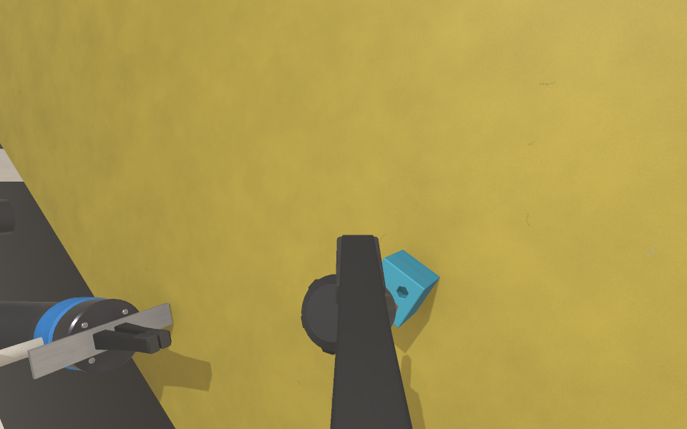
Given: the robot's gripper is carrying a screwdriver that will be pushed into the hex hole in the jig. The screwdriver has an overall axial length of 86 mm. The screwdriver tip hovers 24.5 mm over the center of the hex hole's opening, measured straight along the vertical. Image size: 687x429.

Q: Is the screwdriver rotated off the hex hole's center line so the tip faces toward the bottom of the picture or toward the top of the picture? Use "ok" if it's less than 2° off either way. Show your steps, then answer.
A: Tip at (391,307)
50 mm back along its center line: (365,309)
If it were straight, that would be at (339,346)
The difference has a component of 39.3 px toward the top of the picture
At about 2.51 px/mm, that's 39.3 / 2.51 = 15.7 mm
Its tail end leans asin(15.7 / 50) = 18° that way, so its tip points toward the bottom of the picture
So: Down

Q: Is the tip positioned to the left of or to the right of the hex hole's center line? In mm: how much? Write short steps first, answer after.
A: Tip at (391,307), hex hole at (401,292)
Gap along the axis ≈ 24.5 mm
Pushed straight in, it lands at (409,294)
Its miss has a component of 7.7 px to the right
Scale that way ≈ 1.69 px/mm
Offset = 7.7 / 1.69 = 4.6 mm
So: 4.6 mm right

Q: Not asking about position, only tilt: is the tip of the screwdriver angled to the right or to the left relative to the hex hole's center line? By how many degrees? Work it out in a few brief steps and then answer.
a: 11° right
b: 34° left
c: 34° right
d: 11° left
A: Tip at (391,307)
50 mm back along its center line: (365,309)
If it were straight, that would be at (339,346)
The difference has a component of 22.4 px to the right
At about 2.33 px/mm, that's 22.4 / 2.33 = 9.6 mm
Its tail end leans asin(9.6 / 50) = 11° that way, so its tip points to the left
So: d
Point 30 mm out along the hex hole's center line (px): (378,308)
